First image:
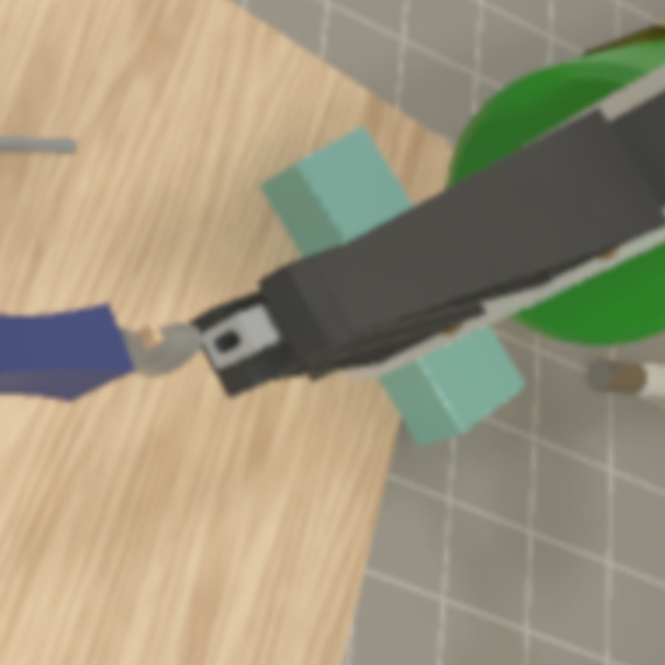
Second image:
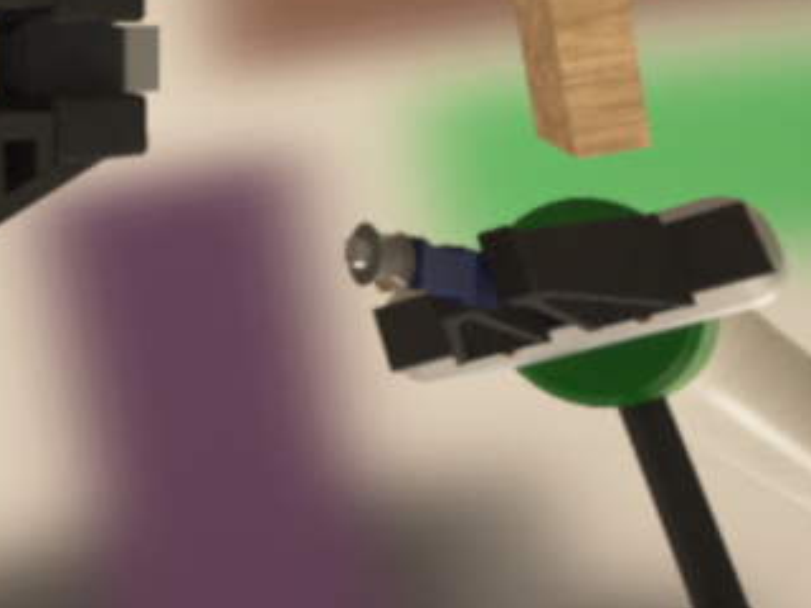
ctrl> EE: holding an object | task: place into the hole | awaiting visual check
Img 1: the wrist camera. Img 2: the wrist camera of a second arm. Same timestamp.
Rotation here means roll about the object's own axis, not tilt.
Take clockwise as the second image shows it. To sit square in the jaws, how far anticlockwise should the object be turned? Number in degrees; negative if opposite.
22
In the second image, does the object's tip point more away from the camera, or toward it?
Toward
